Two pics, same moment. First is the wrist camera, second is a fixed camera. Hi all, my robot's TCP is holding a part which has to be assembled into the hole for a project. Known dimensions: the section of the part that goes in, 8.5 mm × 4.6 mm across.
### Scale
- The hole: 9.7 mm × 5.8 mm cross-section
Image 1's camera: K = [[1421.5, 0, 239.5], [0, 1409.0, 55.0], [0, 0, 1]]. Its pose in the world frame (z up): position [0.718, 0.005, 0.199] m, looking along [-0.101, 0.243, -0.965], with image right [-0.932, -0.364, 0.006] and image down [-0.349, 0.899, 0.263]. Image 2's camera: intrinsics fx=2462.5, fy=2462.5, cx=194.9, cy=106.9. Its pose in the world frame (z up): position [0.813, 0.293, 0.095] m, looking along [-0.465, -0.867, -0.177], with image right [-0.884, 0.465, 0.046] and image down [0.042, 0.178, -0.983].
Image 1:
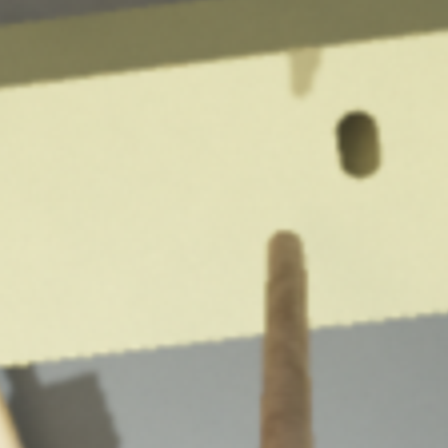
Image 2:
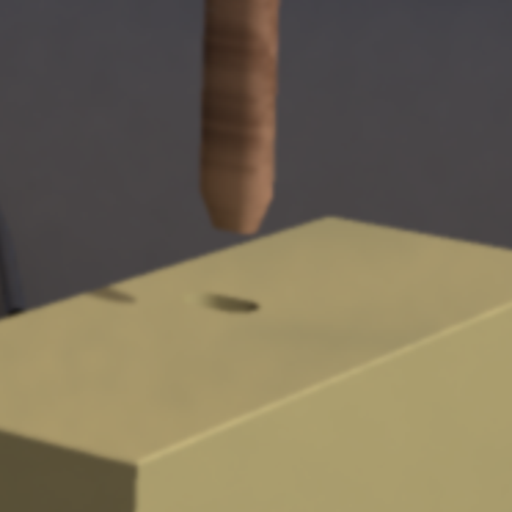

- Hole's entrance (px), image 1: (358, 144)
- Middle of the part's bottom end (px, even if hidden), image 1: (286, 248)
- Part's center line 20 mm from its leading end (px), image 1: (286, 319)
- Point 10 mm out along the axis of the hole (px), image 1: (365, 170)
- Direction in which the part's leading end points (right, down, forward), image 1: [0.03, -0.27, 0.96]
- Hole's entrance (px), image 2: (220, 302)
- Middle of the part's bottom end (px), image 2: (234, 228)
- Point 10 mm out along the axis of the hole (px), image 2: (224, 216)
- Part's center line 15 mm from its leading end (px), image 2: (238, 91)
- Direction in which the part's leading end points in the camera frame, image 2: [-0.02, 0.98, 0.21]
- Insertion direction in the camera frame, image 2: [-0.05, 0.98, 0.18]
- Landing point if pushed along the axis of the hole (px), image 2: (229, 335)
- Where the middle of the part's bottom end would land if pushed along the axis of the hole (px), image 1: (283, 213)

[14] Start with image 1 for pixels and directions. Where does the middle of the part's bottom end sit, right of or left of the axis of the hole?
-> Left

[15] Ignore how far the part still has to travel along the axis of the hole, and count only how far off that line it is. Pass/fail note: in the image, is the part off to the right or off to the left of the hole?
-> Off to the left

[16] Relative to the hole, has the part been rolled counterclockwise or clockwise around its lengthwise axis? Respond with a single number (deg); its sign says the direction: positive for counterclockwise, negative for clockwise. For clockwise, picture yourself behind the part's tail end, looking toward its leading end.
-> -1

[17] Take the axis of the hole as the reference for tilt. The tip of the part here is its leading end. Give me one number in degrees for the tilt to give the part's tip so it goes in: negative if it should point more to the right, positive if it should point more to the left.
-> +2°

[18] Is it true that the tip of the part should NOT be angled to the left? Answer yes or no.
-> no

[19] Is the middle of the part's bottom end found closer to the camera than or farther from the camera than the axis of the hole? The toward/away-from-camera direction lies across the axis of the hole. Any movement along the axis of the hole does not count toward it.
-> Farther

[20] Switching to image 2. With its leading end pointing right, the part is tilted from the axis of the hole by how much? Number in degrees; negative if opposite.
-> 1

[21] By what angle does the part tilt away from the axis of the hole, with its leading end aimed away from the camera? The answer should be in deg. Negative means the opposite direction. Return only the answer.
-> 2
